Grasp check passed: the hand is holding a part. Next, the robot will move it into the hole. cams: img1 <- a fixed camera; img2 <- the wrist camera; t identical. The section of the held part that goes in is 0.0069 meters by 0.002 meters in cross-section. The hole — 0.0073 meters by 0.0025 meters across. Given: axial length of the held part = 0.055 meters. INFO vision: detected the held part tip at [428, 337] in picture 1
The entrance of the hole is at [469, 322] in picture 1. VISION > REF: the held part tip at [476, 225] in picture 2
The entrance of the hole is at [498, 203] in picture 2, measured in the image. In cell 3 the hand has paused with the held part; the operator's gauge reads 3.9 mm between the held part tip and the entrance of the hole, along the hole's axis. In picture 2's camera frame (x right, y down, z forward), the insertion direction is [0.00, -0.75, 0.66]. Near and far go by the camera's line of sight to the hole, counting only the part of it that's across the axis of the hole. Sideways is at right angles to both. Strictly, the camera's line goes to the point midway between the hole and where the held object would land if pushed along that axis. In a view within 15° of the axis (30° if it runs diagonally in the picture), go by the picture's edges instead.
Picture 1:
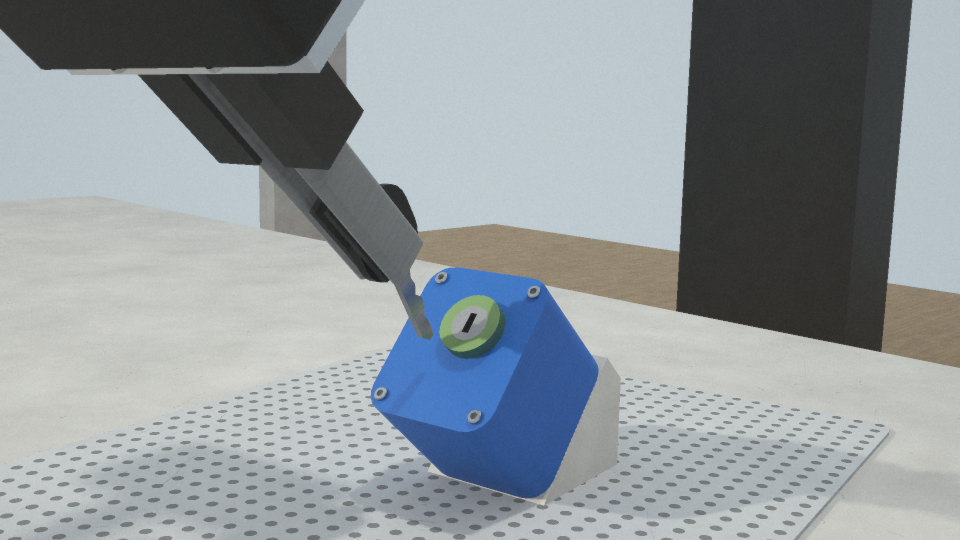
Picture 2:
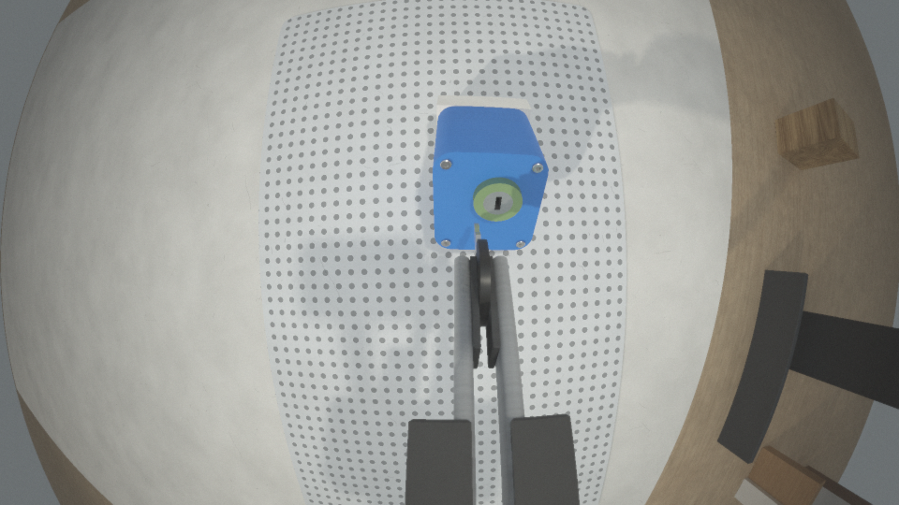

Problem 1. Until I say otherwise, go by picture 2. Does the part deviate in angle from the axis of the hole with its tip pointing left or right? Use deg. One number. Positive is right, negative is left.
-2
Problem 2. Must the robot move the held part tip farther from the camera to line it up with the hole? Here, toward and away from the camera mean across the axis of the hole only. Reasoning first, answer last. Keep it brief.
Picture 2: tip at [476, 225], hole at [498, 203]
Picture 1: tip at [428, 337], hole at [469, 322]
Let g be the gap along the axis, d the offset away from picture 2's camera, and s the offset to the right in picture 2
s ≈ -10.5 mm
In picture 2 it looks 8.1 mm out along the axis: 0.65 g + 0.76 d + 0.04 s = 8.1
In picture 1 it looks 4.5 mm out along the axis: 0.69 g - 0.49 d - 0.54 s = 4.5
Solving: g = 3.9 mm, d = 7.9 mm
Final answer: no
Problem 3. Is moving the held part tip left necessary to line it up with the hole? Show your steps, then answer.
Tip at [476, 225], hole at [498, 203]
Gap along the axis ≈ 3.9 mm
Pushed straight in, it lands at [475, 219]
Its miss has a component of 23.9 px left
Scale that way ≈ 2.28 px/mm
Offset = 23.9 / 2.28 = 10.5 mm
Final answer: no
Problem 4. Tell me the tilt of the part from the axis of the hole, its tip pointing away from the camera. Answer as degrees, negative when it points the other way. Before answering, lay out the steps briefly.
Tip at [476, 225]
50 mm back along its center line: [483, 299]
If it were straight, that would be at [482, 326]
The difference has a component of 21.9 px closer to the camera
At about 1.57 px/mm, that's 21.9 / 1.57 = 13.9 mm
Its rear end leans asin(13.9 / 50) = 16° that way, so its tip points farther from the camera
Final answer: 16
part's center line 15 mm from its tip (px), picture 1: [413, 301]
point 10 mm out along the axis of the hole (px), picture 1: [455, 305]
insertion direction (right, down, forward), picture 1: [0.42, 0.57, 0.70]
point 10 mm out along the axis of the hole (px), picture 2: [500, 219]
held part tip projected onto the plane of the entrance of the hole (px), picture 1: [434, 343]
